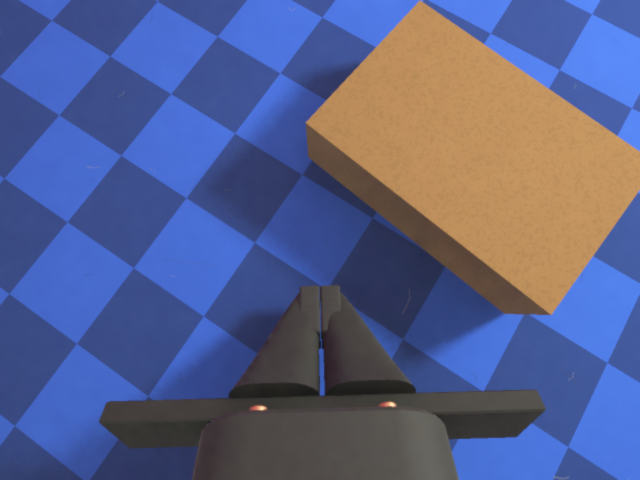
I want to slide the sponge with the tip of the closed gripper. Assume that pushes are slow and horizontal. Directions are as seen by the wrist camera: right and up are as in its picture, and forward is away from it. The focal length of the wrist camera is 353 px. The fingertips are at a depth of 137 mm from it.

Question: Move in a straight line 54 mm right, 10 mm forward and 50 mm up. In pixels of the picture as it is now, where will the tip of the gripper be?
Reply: (448, 171)

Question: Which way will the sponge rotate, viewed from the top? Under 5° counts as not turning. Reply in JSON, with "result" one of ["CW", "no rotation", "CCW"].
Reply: {"result": "no rotation"}

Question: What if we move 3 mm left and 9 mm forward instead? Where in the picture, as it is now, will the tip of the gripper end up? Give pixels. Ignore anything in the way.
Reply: (313, 291)

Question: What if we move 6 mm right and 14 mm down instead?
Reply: (335, 332)

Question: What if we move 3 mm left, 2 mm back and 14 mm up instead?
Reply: (312, 259)

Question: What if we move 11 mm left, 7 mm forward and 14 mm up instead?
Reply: (291, 258)

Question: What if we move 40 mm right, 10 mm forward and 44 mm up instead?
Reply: (414, 185)
